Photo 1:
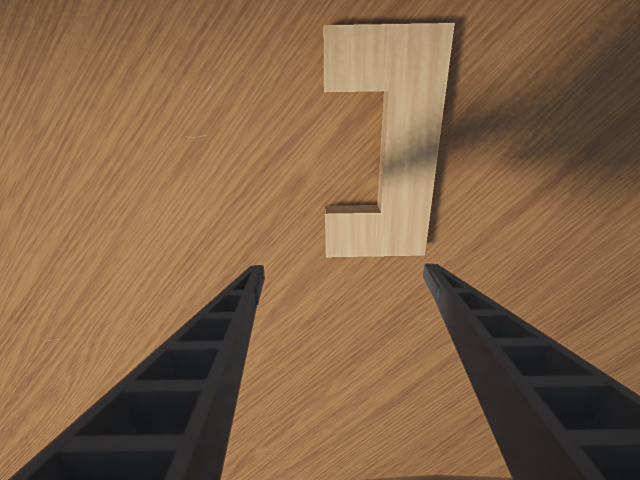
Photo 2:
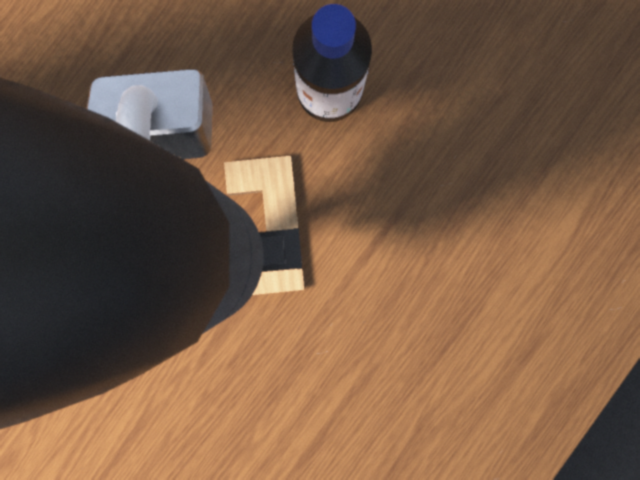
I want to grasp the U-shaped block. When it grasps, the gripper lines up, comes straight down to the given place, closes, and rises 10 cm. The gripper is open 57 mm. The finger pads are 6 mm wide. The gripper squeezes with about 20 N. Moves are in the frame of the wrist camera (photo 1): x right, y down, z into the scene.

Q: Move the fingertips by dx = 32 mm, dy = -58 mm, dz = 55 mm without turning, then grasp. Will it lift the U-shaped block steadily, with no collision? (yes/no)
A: yes

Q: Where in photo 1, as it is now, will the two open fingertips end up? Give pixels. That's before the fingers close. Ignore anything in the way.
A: [344, 149] and [454, 149]

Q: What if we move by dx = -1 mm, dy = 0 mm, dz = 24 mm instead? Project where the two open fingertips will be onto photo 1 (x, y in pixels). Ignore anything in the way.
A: [270, 266] and [403, 265]

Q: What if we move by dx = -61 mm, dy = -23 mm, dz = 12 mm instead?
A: [114, 211] and [259, 210]

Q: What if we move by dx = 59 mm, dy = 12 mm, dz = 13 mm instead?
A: [420, 299] and [564, 298]

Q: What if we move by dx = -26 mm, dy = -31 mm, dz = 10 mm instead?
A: [201, 189] and [349, 188]

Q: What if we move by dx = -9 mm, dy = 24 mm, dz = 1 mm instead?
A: [239, 339] and [397, 337]

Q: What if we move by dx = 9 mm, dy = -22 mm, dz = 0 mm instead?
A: [288, 211] and [447, 210]

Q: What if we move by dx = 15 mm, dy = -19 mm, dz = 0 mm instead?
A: [305, 218] and [464, 217]

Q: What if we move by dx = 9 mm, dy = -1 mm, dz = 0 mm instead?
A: [290, 269] and [449, 268]
